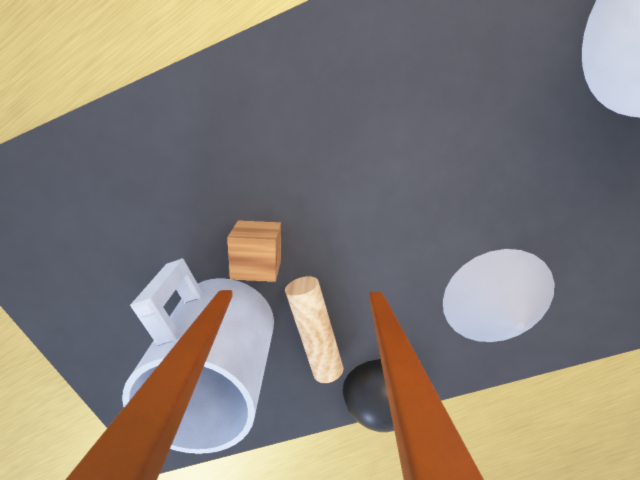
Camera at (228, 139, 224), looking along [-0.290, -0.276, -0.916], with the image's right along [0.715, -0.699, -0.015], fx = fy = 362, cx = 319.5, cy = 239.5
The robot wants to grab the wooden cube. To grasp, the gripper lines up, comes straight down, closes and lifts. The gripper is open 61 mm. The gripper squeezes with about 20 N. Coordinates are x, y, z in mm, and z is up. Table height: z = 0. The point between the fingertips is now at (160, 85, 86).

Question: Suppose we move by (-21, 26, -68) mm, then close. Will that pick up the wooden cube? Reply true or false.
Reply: false

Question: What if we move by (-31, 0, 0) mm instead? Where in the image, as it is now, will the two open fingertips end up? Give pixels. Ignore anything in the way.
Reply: (190, 331) and (320, 333)

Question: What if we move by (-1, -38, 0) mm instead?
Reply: (291, 343) and (420, 345)

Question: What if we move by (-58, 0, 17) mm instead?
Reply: (140, 389) and (275, 392)

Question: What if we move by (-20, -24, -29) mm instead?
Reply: (254, 312) and (364, 314)
